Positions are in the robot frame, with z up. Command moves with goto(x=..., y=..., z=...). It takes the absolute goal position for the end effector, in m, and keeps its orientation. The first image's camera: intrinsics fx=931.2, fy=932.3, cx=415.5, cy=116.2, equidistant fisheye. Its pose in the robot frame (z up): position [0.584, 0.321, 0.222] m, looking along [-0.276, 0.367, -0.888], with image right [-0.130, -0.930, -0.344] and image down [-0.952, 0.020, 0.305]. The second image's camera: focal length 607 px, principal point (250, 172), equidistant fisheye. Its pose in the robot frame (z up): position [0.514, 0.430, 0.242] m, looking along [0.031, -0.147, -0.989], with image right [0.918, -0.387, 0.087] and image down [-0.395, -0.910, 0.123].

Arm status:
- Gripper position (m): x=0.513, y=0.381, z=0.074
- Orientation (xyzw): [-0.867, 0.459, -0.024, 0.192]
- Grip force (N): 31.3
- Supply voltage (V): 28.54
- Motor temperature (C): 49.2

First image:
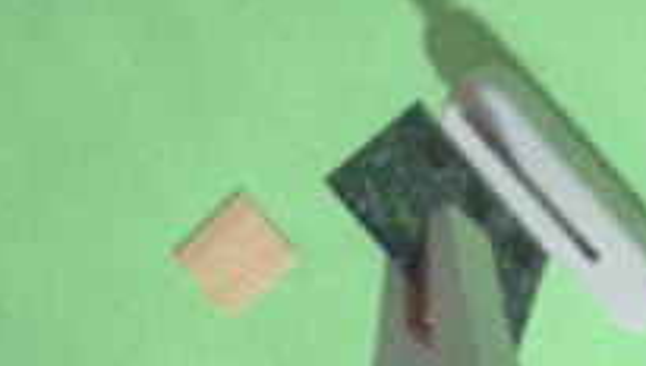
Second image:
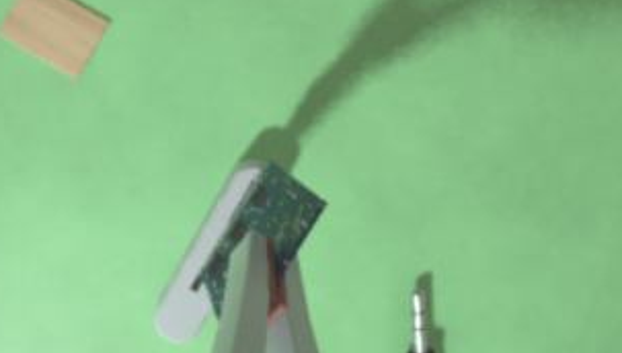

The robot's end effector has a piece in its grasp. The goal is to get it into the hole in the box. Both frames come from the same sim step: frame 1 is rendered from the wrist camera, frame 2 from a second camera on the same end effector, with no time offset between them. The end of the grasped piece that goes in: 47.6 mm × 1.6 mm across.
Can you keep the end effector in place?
goto(x=0.513, y=0.381, z=0.074)
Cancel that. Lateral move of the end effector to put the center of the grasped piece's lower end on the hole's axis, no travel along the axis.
goto(x=0.506, y=0.373, z=0.074)
